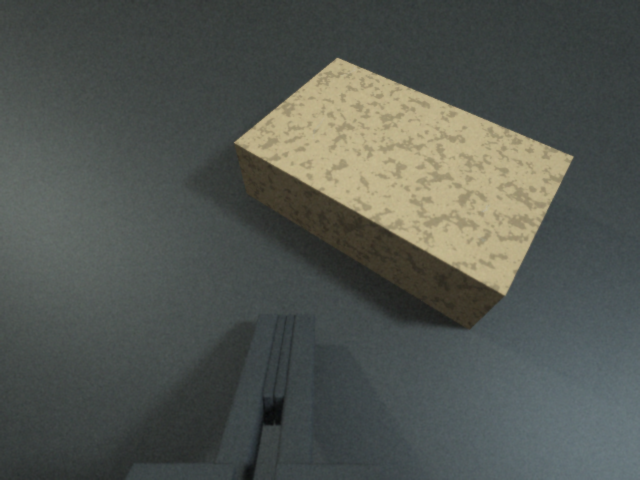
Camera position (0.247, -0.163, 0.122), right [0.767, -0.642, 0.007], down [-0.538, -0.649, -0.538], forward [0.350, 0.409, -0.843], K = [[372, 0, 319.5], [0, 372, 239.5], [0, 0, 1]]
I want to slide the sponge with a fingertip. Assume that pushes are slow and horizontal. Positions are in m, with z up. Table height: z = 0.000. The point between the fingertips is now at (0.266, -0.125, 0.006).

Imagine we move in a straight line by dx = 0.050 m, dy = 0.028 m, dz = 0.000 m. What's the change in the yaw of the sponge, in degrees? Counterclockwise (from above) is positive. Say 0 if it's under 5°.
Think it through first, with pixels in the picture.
The push goes from (286, 326) to (344, 197).
In the picture, it goes mostly up.
The center of mass is at (395, 176). Projected to the push's height, it's at (391, 191).
The push's line passes left of the center of mass.
Pushing up, left of the center of mass, turns it clockwise.
Answer: -13
